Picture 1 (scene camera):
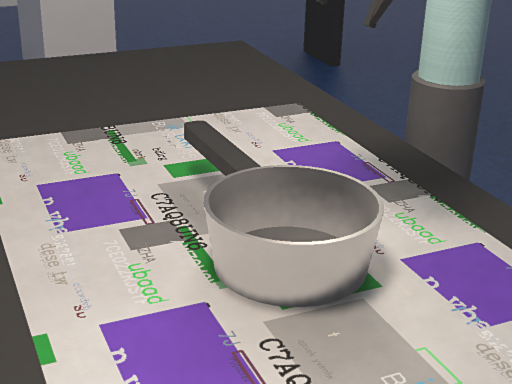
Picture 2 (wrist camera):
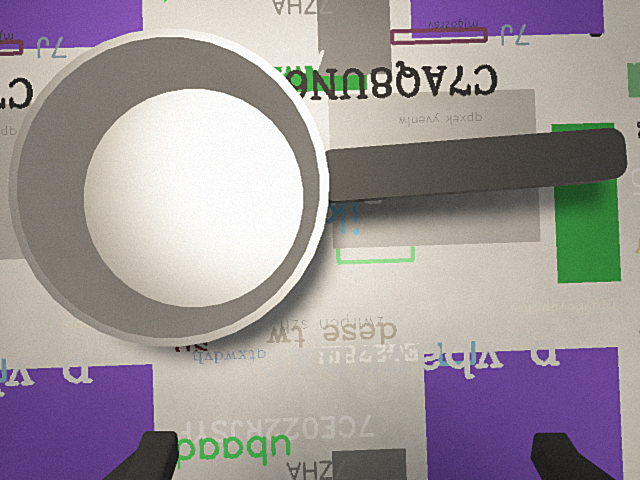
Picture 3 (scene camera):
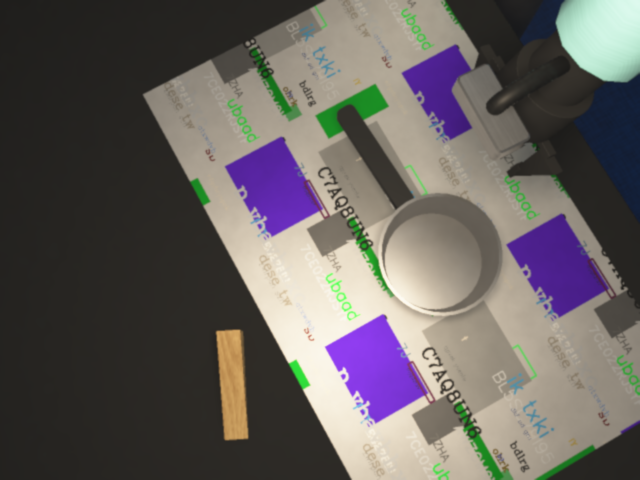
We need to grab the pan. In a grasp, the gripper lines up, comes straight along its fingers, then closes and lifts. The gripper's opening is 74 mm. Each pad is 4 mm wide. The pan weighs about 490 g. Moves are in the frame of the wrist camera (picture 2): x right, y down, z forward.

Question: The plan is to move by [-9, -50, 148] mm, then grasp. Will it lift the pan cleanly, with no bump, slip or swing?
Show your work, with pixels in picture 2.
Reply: Open fingertips: [236, 224] and [395, 225]
Their height above the table: 25 mm
Way in: clear.
The fingers overlap it by 32 mm from their tips.
Width at the pads: 6 mm
Once gripped, the pads press on it about 25° from head-on.
Weight: about 490 g
Center of mass: [206, 193]
That's more twist than the pads can resist.
Answer: No
